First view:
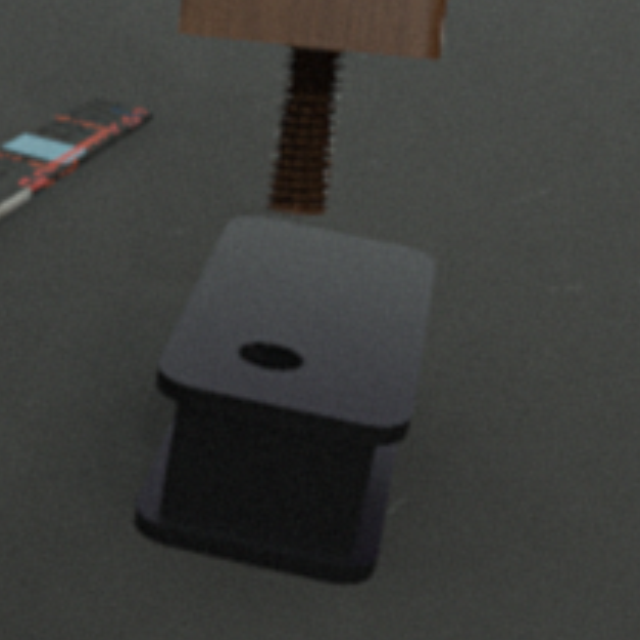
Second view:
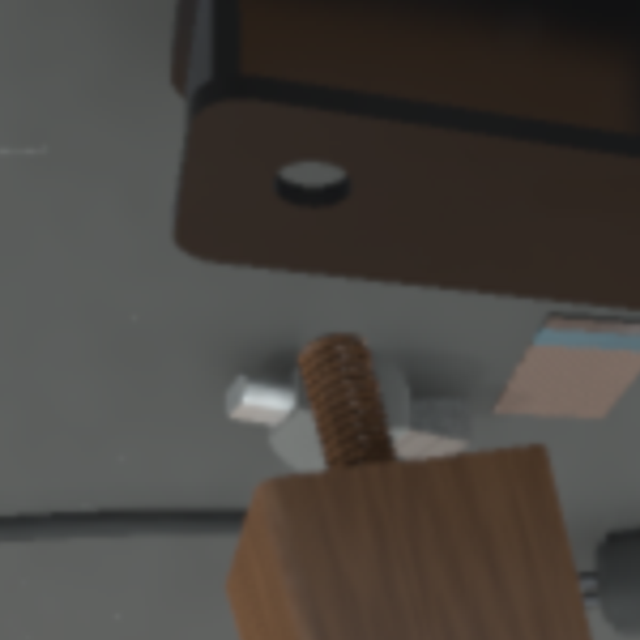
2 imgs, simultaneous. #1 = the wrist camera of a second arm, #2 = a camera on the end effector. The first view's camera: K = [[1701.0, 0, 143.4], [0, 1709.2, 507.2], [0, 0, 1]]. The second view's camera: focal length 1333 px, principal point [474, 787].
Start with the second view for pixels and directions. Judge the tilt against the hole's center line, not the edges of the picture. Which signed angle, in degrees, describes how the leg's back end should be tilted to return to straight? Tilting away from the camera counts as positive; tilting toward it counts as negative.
+2.5°

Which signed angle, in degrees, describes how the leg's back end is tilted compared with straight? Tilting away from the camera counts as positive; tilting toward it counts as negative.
-2.5°

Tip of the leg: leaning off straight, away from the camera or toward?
Away

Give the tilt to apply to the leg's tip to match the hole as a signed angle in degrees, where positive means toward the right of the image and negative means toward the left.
+12.0°

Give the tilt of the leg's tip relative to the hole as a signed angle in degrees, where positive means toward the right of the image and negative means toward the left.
-12.0°

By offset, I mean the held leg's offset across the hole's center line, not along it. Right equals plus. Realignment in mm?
-2 mm

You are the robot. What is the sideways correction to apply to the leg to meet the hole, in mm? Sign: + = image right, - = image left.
-2 mm
